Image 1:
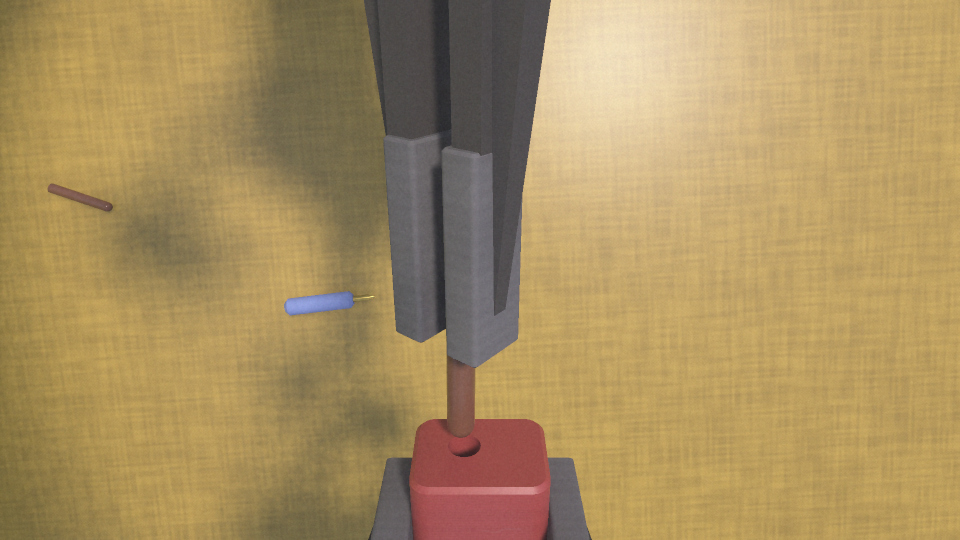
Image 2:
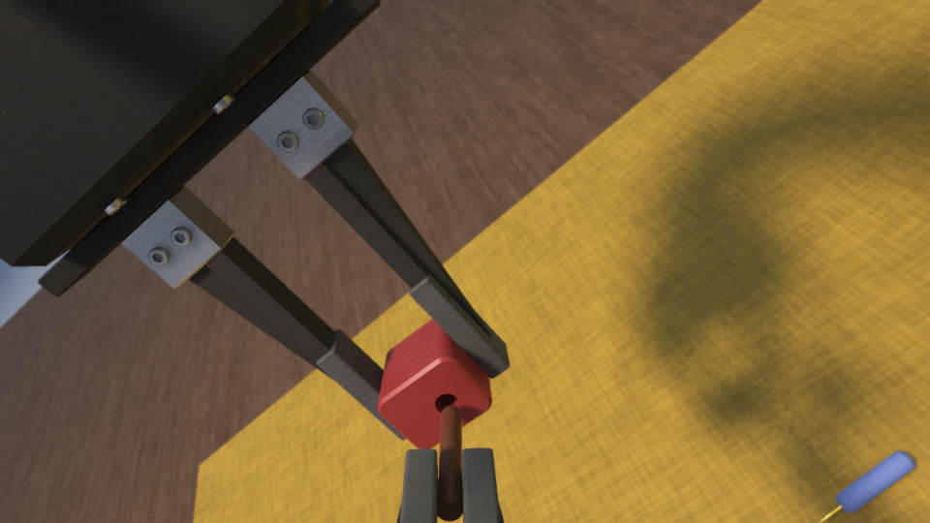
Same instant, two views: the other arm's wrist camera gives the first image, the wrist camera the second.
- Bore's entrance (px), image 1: [464, 445]
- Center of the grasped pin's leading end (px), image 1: [460, 434]
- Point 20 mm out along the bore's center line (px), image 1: [463, 358]
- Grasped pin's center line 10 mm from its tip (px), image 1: [460, 392]
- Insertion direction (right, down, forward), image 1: [0.00, 0.91, 0.42]
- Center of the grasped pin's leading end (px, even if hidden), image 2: [451, 409]
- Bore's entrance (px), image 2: [447, 403]
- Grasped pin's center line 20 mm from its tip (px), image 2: [450, 464]
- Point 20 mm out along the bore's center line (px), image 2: [447, 457]
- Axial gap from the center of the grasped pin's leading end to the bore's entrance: 2 mm
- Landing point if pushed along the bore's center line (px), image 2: [451, 404]
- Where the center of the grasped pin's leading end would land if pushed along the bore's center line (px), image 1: [461, 442]
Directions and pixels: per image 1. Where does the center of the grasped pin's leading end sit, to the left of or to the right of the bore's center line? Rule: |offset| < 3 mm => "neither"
neither
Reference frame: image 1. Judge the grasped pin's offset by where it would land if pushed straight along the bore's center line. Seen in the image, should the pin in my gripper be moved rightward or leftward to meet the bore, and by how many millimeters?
Rightward, 1 mm
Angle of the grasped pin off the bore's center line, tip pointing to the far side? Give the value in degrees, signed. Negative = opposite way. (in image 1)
+0.8
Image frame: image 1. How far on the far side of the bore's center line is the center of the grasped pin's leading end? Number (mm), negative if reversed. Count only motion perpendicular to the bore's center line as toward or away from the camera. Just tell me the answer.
+1
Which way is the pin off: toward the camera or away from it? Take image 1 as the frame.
Away from the camera, 1 mm.
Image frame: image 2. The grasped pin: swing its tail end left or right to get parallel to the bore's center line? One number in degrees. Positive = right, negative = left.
+1.2
